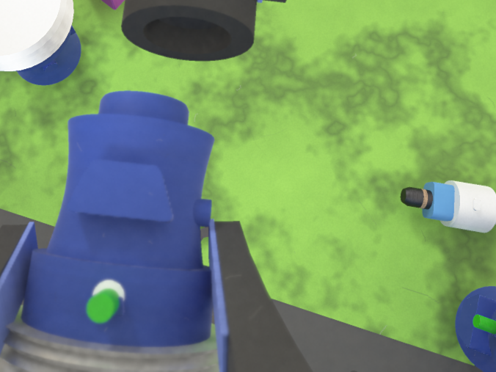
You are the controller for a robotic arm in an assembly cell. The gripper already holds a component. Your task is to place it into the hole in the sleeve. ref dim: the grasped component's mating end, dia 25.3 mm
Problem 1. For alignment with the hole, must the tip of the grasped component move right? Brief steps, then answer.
Tip at (145, 103), hole at (187, 36)
Gap along the axis ≈ 21.2 mm
Pushed straight in, it lands at (154, 35)
Its miss has a component of 32.6 px left
Scale that way ≈ 3.39 px/mm
Offset = 32.6 / 3.39 = 9.6 mm
Final answer: Yes
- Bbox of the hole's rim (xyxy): [143, 16, 231, 53]
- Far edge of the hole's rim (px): (183, 53)
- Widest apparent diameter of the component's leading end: 84 px
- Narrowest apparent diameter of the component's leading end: 21 px
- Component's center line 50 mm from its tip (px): (121, 289)
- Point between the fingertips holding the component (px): (122, 240)
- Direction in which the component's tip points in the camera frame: [0.11, -0.96, 0.25]
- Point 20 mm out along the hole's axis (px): (179, 102)
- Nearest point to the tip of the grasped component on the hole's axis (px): (179, 106)
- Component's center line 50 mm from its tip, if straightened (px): (120, 289)
